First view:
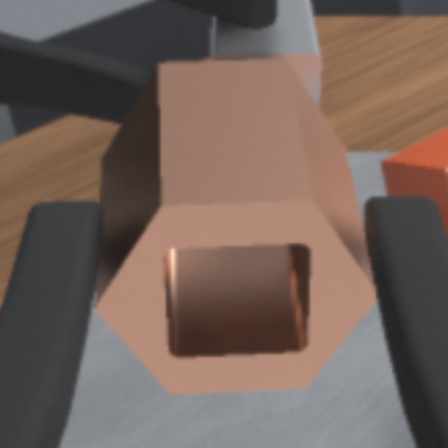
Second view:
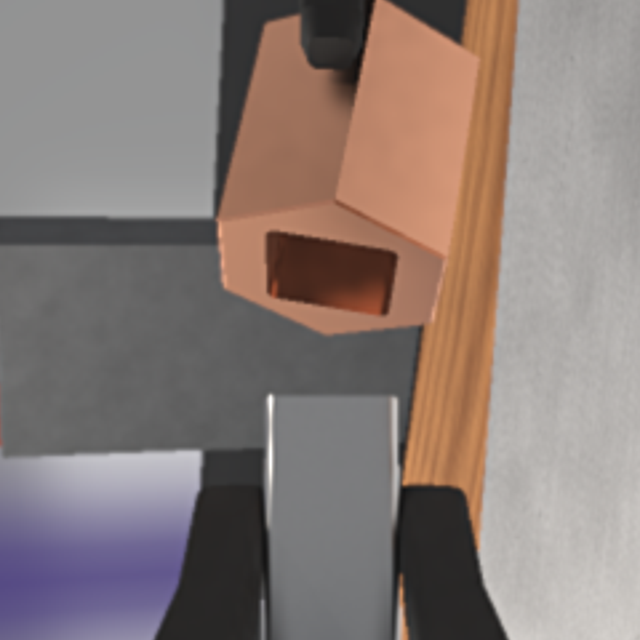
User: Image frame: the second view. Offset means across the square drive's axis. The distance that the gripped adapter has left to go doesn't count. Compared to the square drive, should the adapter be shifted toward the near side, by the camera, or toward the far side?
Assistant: Toward the far side, 4.8 mm.
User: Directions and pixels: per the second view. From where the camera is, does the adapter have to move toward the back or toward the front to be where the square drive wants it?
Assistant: back
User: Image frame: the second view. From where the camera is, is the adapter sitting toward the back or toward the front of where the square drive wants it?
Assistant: front
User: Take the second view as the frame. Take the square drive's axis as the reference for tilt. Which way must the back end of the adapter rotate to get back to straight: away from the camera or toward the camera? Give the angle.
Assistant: Toward the camera, 3°
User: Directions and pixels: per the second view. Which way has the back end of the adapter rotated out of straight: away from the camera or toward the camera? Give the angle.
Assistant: Away from the camera, 3°
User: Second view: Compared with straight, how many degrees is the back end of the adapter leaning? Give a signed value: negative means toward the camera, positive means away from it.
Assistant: +3°
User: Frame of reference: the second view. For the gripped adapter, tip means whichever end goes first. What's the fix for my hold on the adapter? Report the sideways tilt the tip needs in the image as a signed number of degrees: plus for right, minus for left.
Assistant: 10°
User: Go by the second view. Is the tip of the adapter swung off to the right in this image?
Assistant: No.
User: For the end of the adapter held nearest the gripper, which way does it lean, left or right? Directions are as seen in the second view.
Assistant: right
